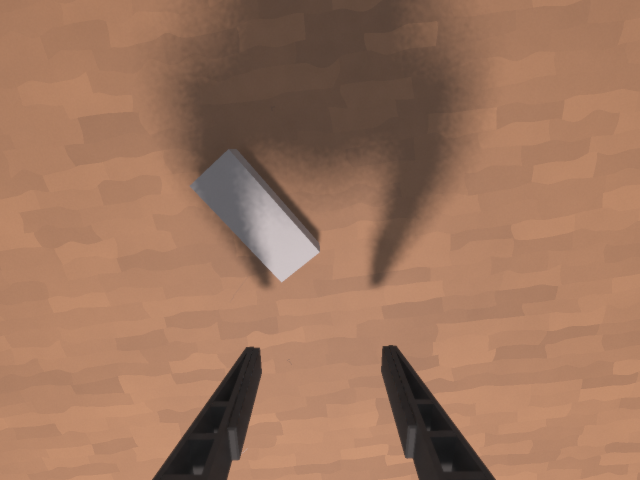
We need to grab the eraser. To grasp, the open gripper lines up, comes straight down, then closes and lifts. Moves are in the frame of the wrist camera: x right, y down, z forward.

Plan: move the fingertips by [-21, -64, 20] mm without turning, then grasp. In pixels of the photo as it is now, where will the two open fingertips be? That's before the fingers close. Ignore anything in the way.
[223, 198] and [325, 197]

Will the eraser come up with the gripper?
No

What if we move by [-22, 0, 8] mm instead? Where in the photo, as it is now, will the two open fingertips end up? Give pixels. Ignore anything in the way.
[212, 352] and [324, 351]

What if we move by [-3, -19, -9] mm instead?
[246, 316] and [377, 314]
